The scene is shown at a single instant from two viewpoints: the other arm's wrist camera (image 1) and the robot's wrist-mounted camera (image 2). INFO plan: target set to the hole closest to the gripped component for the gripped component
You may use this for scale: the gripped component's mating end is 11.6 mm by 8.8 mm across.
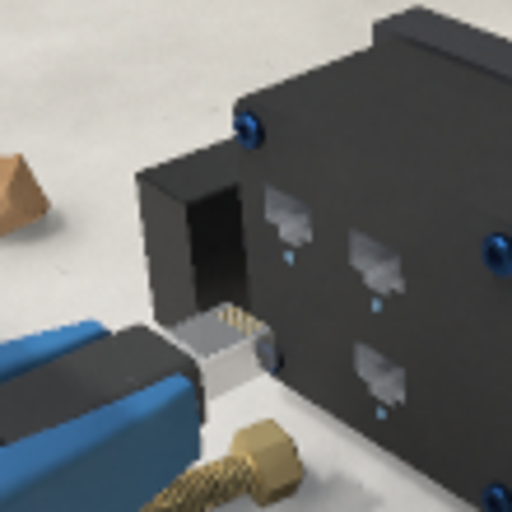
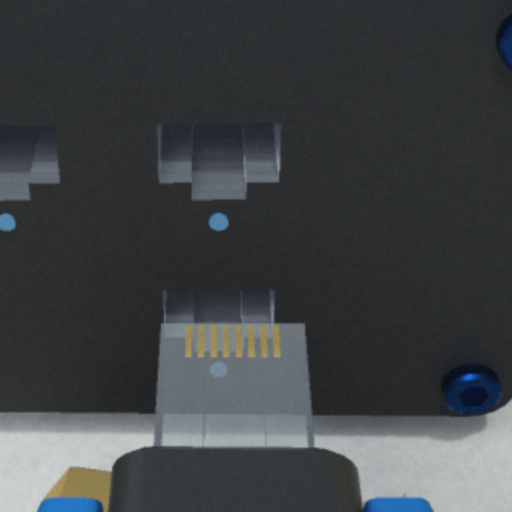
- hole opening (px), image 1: (375, 259)
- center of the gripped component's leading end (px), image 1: (253, 333)
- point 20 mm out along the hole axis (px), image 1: (278, 307)
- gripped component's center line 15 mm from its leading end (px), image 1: (172, 372)
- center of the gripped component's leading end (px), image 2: (233, 350)
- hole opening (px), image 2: (218, 153)
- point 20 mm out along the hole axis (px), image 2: (222, 287)
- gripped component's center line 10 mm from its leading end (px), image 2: (234, 445)
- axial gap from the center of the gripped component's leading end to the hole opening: 25.7 mm
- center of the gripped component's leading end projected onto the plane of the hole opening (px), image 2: (226, 168)
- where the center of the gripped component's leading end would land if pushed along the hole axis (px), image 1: (379, 271)
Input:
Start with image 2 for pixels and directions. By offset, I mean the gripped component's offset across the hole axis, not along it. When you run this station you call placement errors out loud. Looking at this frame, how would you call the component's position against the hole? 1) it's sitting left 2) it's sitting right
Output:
2
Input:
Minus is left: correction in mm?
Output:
-0.8 mm
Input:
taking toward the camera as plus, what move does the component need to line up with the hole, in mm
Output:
+1.8 mm
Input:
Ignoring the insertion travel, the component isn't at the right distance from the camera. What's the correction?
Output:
Bring it closer to the camera.
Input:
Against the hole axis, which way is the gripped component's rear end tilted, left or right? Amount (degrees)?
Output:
1° left
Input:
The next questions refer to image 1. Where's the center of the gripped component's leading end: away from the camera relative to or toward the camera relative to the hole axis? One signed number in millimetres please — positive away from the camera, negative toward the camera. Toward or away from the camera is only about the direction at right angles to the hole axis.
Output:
0.5
